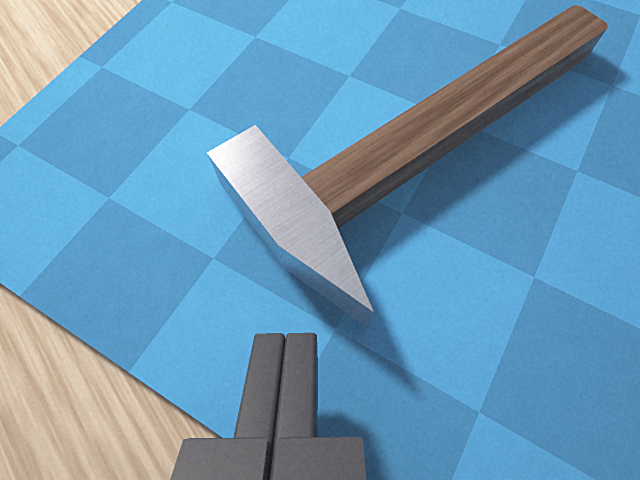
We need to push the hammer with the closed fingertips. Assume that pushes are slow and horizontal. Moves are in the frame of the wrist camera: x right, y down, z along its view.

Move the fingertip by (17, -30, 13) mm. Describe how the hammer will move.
It slides, and turns counterclockwise by about 20° (seen from above).

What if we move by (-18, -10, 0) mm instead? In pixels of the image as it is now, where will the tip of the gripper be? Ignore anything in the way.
(230, 322)

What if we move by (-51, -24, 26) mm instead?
(159, 272)
